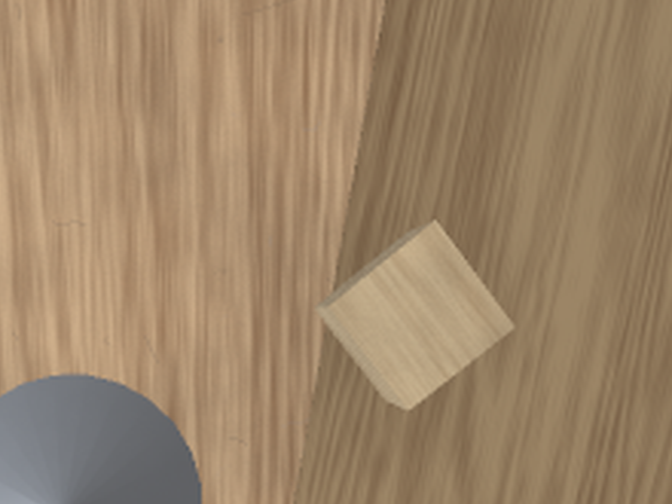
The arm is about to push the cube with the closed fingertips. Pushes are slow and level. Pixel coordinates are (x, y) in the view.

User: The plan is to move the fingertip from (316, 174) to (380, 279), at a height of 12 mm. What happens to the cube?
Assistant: It slides along with almost no turn.

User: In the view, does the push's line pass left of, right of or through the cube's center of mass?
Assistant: Through it

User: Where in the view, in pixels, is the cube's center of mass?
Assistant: (408, 317)

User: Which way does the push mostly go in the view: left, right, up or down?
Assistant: down
